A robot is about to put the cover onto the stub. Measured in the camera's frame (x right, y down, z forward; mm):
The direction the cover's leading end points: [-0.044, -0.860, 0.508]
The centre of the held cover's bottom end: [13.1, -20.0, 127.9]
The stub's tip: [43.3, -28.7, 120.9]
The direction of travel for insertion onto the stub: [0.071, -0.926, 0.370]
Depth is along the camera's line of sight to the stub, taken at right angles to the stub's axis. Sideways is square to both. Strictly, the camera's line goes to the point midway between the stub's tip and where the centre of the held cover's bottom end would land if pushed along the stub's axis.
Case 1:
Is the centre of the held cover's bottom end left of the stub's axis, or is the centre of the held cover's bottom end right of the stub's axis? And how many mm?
left, 31.2 mm
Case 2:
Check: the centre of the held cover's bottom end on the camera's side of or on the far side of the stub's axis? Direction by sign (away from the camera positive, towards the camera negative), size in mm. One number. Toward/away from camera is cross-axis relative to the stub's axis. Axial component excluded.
3.2
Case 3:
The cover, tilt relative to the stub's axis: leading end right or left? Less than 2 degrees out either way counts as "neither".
left
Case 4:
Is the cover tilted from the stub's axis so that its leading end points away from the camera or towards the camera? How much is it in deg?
away, 7 degrees
